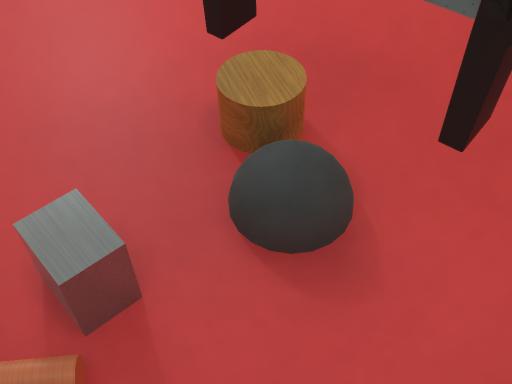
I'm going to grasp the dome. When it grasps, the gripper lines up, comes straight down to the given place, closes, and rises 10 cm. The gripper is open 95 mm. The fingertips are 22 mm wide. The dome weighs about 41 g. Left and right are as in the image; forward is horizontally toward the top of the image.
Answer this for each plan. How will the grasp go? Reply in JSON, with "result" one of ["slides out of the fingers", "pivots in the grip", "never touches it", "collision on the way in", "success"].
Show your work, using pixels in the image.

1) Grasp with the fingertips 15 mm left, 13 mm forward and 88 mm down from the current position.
Open fingertips: (220, 156) and (370, 244)
Their height above the table: 5 mm
Way in: clear.
The fingers overlap it by 27 mm from their tips.
Width at the pads: 63 mm
Once gripped, the pads press on it about 15° from head-on.
Weight: about 41 g
Center of mass: (291, 186), 1 mm horizontally from the middle of where it's gripped
The pads can hold that.
Answer: {"result": "success"}
